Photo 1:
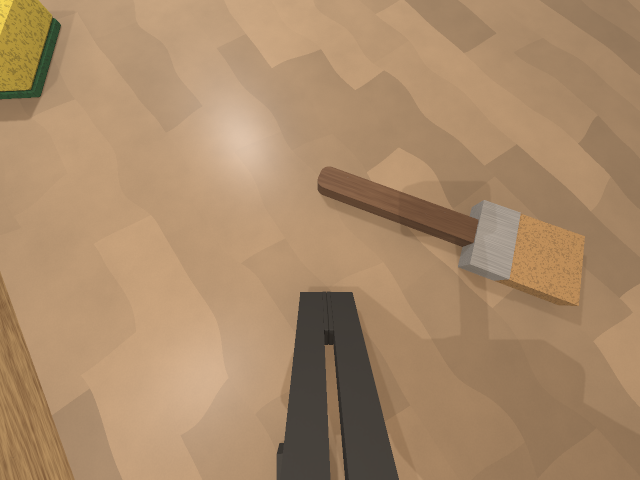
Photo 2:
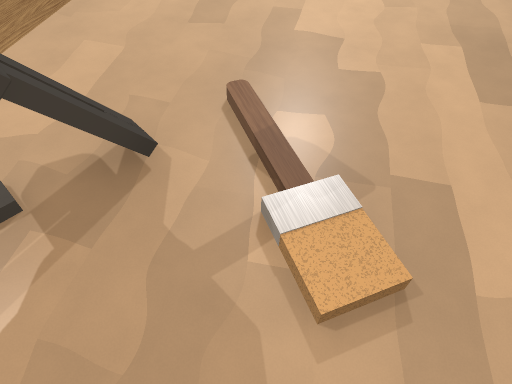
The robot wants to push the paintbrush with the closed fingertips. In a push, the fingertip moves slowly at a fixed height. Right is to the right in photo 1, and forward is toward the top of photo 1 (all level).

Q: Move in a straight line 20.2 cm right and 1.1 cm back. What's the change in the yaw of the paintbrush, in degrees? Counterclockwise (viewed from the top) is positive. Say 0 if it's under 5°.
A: 0
